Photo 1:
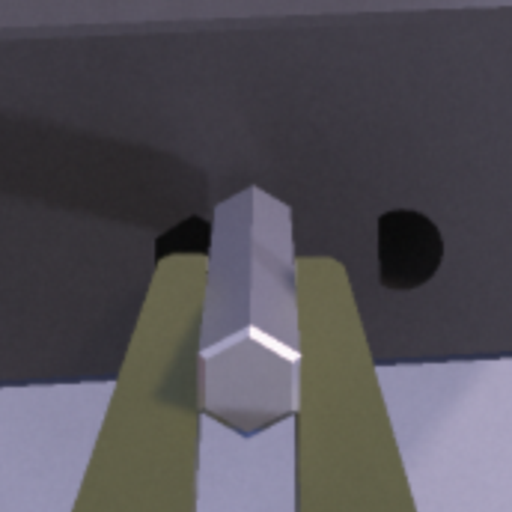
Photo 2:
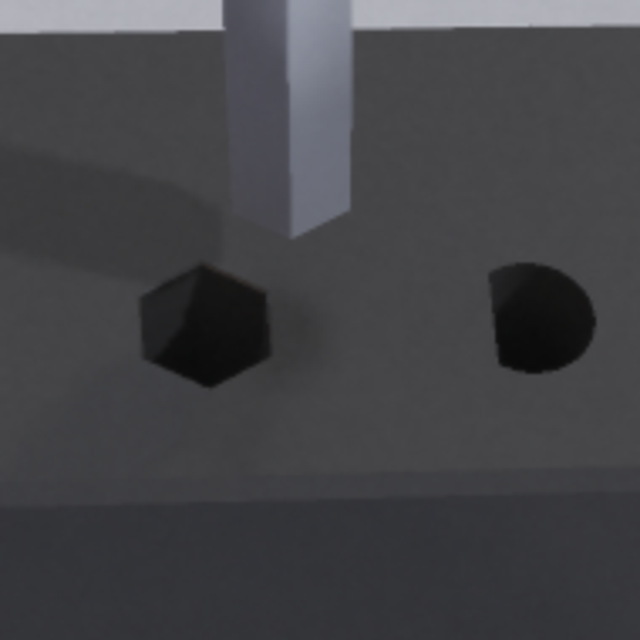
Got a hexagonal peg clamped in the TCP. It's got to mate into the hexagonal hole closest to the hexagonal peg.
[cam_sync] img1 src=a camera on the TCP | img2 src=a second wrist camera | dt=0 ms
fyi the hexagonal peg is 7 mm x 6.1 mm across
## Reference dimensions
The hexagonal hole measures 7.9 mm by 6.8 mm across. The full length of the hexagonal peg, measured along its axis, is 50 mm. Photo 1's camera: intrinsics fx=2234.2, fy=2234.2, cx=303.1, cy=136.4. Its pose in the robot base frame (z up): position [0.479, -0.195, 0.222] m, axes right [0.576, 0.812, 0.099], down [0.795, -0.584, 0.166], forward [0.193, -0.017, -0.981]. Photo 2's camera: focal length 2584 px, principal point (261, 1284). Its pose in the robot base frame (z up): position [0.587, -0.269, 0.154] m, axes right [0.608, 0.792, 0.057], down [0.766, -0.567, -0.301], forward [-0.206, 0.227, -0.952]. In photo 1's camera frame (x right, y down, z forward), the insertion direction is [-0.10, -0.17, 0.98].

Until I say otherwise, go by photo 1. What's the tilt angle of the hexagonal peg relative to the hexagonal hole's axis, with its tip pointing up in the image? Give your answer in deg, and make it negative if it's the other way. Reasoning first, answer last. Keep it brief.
Tip at (252, 226)
30 mm back along its center line: (250, 309)
If it were straight, that would be at (285, 317)
The difference has a component of 7.7 px up in the image
At about 14.23 px/mm, that's 7.7 / 14.23 = 0.5 mm
Its rear end leans asin(0.5 / 30) = 1° that way, so its tip points down in the image
Answer: -1

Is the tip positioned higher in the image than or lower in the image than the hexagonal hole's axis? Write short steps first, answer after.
Tip at (252, 226), hexagonal hole at (195, 260)
Gap along the axis ≈ 5.6 mm
Pushed straight in, it lands at (247, 213)
Its miss has a component of 46.4 px up in the image
Scale that way ≈ 11.64 px/mm
Offset = 46.4 / 11.64 = 4.0 mm
Answer: higher

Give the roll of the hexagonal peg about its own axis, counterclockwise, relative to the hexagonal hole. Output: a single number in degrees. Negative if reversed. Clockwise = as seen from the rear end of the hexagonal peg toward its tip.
-3

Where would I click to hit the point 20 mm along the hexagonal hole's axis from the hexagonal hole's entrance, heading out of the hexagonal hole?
(209, 319)

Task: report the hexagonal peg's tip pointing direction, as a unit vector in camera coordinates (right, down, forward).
[-0.02, -0.15, 0.99]

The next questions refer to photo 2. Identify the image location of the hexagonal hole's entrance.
(205, 324)

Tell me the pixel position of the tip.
(290, 189)

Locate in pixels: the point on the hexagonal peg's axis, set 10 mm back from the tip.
(288, 40)

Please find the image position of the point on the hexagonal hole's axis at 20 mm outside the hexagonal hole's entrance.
(221, 39)

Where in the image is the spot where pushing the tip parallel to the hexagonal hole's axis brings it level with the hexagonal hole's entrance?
(283, 262)
